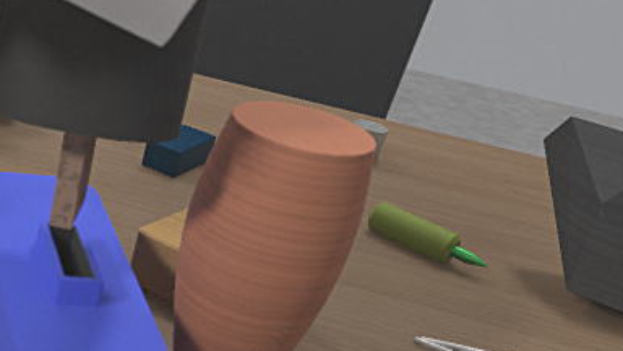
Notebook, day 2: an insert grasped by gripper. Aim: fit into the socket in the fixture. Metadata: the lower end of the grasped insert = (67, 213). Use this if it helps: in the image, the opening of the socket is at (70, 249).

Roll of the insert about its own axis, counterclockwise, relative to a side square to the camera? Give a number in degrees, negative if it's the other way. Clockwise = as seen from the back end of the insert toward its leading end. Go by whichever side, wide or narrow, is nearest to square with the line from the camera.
-5
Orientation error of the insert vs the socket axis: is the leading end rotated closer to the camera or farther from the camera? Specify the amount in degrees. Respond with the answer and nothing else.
Closer, 8 degrees
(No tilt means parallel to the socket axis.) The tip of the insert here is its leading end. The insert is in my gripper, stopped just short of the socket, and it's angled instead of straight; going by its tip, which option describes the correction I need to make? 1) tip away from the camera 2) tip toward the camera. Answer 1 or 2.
1
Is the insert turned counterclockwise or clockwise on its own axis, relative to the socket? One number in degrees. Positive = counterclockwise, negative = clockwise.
-19
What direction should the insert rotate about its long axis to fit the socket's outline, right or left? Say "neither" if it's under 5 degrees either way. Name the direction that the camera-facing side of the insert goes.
Right
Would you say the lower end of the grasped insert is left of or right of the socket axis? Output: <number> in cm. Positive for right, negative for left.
-0.30
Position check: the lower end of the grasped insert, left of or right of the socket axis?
Left
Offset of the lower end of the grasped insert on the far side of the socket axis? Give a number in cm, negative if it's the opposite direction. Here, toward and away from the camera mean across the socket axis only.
0.05
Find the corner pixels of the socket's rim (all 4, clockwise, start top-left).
(48, 224), (74, 226), (93, 277), (65, 275)
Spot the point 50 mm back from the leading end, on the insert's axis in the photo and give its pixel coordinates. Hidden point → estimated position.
(98, 36)
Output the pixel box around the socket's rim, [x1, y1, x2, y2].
[48, 224, 93, 277]
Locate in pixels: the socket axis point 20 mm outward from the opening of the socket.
(83, 188)
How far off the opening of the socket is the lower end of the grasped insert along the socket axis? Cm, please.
1.12 cm
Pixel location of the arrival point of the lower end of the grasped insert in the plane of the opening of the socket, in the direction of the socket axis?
(60, 247)
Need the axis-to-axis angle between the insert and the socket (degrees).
8 degrees
